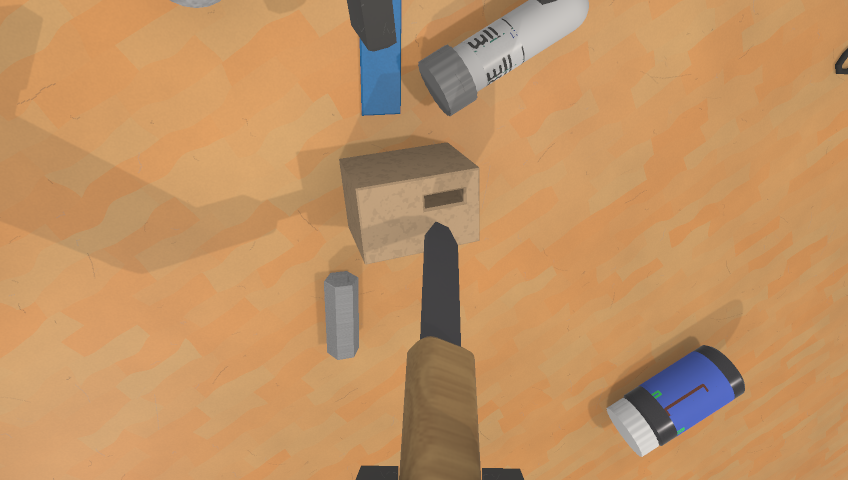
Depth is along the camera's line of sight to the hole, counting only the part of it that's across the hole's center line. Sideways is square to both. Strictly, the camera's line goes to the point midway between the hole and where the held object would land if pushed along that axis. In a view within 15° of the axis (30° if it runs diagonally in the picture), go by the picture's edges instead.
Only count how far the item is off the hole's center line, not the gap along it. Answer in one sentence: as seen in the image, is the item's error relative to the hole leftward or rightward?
Its error is leftward.
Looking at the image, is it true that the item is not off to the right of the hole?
Yes
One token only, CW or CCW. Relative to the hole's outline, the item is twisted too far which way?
CW
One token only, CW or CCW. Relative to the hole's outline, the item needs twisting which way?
CCW
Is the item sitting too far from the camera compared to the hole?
Yes
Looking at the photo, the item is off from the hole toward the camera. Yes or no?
No
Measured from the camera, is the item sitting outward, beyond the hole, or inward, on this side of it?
Outward
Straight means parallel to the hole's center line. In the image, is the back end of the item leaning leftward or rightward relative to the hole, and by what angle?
Leftward, 24°
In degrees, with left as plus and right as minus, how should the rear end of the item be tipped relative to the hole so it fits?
-24°
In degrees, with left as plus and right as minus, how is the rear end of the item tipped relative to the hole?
+24°
